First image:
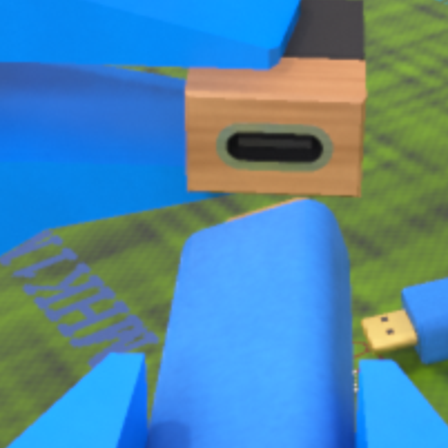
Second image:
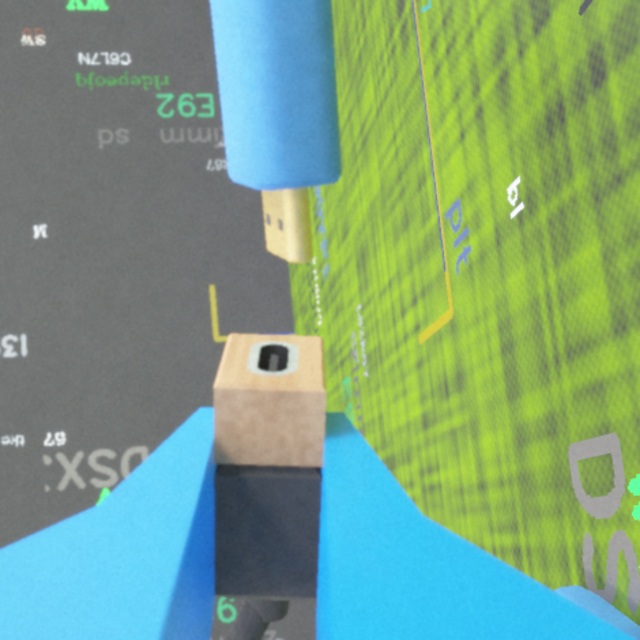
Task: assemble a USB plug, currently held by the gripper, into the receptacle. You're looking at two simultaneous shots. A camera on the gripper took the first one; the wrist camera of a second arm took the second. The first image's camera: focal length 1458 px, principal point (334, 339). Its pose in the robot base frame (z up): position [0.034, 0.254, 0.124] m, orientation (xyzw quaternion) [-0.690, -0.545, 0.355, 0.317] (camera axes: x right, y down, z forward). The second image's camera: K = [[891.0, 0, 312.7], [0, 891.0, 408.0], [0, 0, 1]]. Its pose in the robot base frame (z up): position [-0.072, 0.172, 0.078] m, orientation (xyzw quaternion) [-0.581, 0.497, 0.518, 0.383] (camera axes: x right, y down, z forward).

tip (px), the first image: (268, 219)
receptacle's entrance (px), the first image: (274, 147)
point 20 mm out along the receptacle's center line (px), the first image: (265, 266)
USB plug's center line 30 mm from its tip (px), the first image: (254, 405)
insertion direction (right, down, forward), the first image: [0.00, -0.58, 0.81]
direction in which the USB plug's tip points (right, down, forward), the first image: [-0.01, -0.49, 0.87]
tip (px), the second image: (289, 255)
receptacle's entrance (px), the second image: (273, 357)
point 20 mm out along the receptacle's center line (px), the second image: (277, 150)
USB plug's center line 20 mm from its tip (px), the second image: (271, 28)
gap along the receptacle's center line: 10 mm
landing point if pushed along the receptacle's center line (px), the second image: (287, 358)
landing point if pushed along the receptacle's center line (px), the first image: (273, 160)

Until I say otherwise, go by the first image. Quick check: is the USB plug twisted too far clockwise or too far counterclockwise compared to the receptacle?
counterclockwise

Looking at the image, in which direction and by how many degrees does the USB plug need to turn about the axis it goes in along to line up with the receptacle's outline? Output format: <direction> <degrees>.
clockwise 21

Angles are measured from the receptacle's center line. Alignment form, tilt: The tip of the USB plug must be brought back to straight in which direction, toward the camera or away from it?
The tip must be brought back 6° toward the camera.

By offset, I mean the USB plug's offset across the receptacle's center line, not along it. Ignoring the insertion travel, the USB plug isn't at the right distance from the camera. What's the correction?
Bring it closer to the camera.
